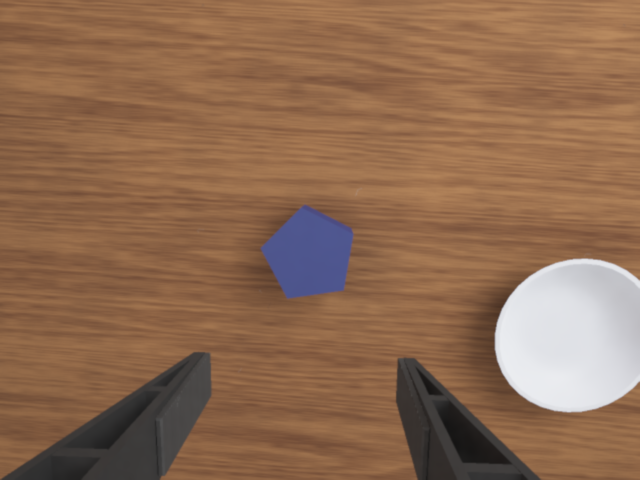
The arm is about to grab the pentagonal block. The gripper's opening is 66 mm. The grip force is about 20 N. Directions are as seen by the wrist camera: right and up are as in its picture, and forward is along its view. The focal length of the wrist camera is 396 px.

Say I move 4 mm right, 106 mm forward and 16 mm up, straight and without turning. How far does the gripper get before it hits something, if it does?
All the way

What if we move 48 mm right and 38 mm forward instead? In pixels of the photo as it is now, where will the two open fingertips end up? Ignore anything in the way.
(339, 345) and (486, 349)

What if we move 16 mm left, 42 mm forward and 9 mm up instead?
(201, 324) and (343, 328)
